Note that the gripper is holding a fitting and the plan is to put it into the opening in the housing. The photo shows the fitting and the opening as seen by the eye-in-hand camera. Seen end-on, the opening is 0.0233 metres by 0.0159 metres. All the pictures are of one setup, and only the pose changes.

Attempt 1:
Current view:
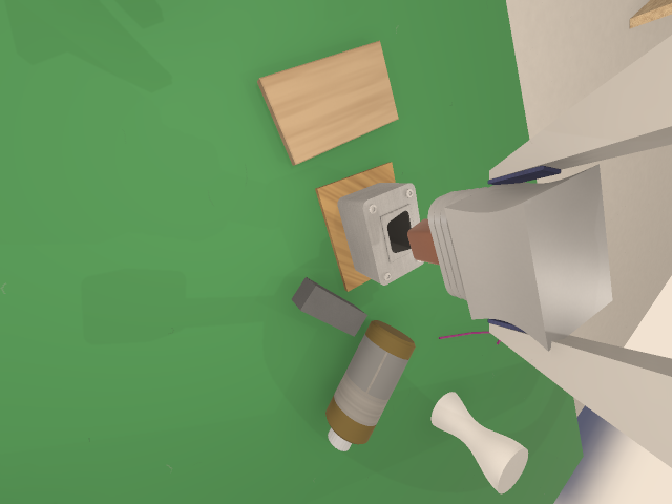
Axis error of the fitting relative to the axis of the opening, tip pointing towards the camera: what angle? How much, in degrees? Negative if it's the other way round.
-8
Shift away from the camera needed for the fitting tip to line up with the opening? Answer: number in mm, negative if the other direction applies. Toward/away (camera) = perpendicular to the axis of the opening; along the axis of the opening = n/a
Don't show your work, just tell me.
-1.3
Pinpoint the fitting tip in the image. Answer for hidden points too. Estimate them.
(420, 241)

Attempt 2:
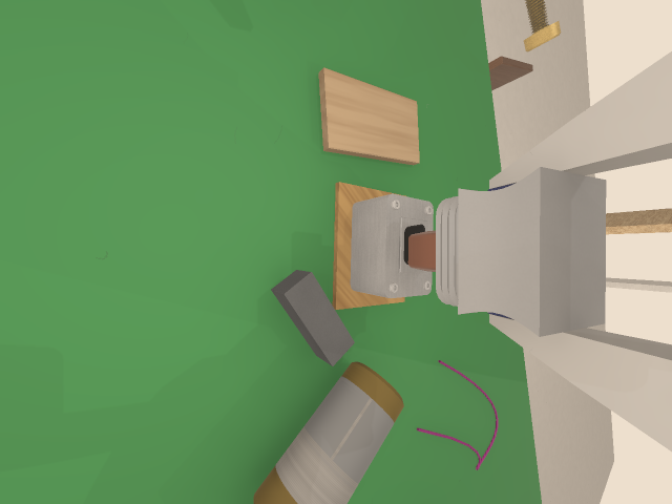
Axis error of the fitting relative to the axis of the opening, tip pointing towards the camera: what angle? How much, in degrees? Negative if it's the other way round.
-11
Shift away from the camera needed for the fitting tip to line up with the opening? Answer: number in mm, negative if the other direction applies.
-1.2
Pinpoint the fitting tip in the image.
(418, 251)

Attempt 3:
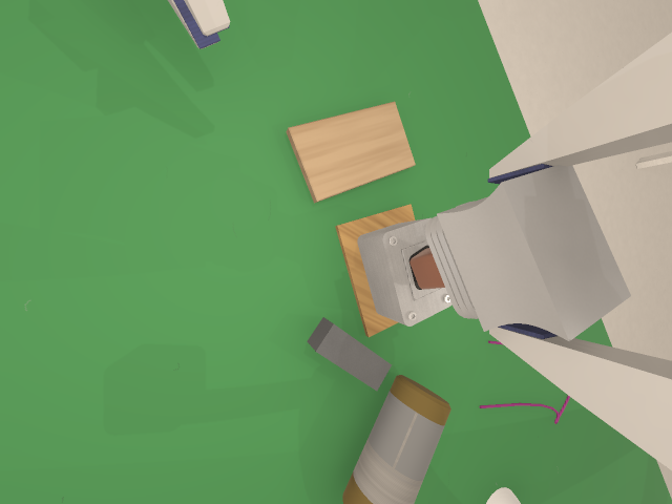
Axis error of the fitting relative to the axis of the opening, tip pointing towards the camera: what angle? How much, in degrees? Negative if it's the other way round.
-5
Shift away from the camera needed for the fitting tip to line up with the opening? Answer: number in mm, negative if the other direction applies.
2.3
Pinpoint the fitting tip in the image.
(424, 270)

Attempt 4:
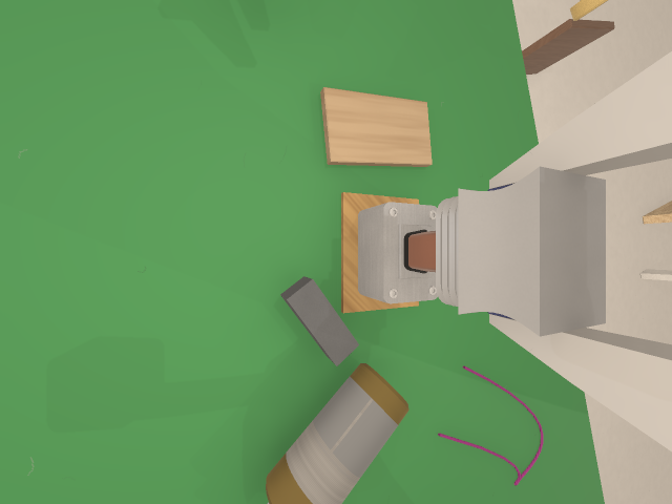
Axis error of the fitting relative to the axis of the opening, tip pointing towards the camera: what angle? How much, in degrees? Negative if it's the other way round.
0
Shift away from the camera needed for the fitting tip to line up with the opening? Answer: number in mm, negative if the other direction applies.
0.0
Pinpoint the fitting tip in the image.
(418, 251)

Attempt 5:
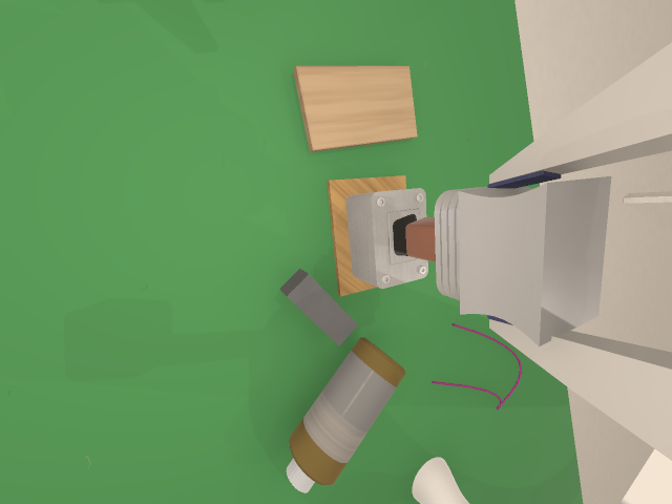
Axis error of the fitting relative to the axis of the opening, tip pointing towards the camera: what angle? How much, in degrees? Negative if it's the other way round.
0
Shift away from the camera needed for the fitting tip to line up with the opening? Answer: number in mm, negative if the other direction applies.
-0.2
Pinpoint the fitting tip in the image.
(416, 238)

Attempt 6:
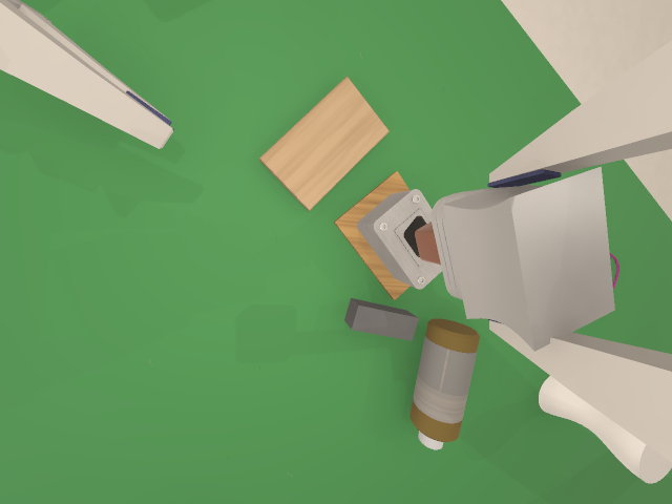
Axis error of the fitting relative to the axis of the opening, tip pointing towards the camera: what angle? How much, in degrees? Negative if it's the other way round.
0
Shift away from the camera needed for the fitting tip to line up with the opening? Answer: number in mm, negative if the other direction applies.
5.1
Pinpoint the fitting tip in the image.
(428, 242)
